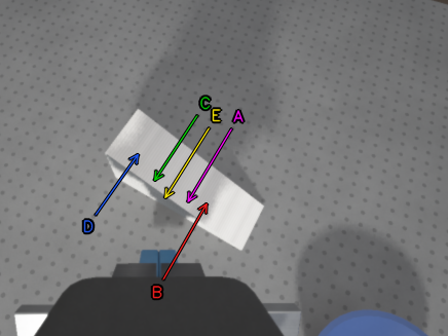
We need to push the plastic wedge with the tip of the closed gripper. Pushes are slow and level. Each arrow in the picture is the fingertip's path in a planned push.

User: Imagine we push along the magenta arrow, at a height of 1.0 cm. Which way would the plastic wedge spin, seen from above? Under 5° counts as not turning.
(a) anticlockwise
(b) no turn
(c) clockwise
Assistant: c

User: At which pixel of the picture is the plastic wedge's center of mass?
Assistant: [171, 175]

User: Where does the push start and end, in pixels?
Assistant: From [231, 129] to [188, 201]
